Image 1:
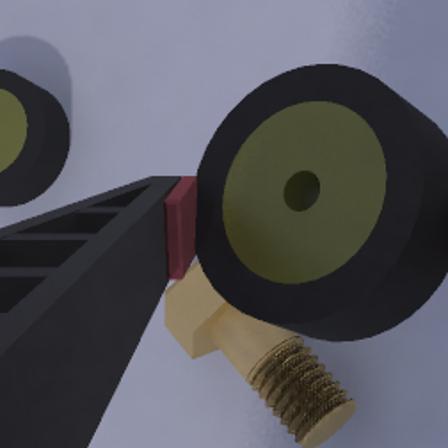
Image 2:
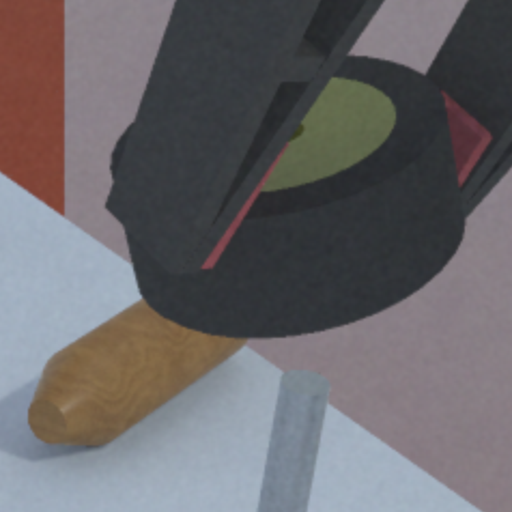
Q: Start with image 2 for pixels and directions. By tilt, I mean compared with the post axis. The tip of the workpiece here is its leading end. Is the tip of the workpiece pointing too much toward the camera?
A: No

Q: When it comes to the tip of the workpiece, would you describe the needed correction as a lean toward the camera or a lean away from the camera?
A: Toward

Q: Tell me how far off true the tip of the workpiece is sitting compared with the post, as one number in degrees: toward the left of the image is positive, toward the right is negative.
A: -19°

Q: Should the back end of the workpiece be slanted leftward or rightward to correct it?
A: It should be slanted rightward.

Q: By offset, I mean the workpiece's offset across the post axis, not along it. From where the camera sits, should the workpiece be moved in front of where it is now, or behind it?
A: in front

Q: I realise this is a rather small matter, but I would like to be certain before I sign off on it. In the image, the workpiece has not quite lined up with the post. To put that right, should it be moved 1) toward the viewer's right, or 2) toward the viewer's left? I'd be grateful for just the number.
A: 1
